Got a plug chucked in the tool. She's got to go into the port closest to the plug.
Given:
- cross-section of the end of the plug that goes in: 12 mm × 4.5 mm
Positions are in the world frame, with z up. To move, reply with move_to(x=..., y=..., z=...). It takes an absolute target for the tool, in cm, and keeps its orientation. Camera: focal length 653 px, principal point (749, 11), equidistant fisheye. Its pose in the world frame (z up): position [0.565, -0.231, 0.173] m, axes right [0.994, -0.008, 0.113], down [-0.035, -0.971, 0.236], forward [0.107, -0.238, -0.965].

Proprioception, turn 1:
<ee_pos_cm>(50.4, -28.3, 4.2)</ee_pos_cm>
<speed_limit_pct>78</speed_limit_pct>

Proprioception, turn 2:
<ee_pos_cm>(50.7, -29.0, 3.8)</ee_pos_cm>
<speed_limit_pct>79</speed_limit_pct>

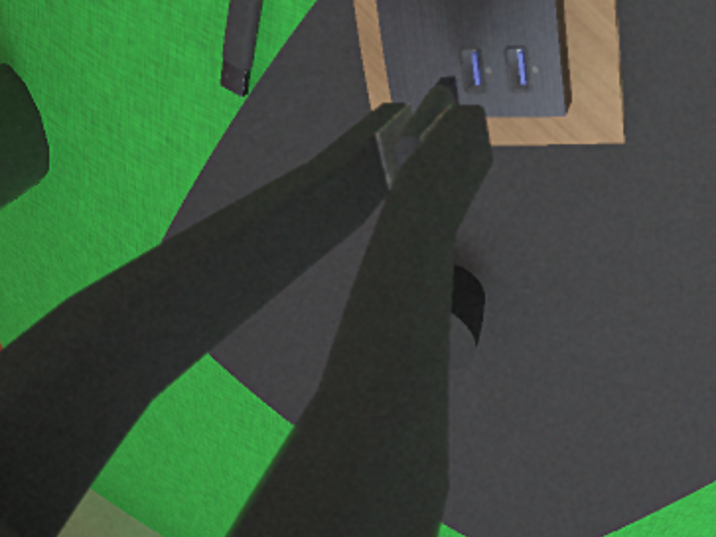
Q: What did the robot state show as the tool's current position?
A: (50.7, -29.0, 3.8)
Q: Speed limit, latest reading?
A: 79%
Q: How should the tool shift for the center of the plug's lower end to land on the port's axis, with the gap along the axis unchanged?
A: move_to(x=50.8, y=-28.9, z=3.8)
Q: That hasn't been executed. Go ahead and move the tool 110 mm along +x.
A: move_to(x=61.7, y=-29.0, z=3.8)
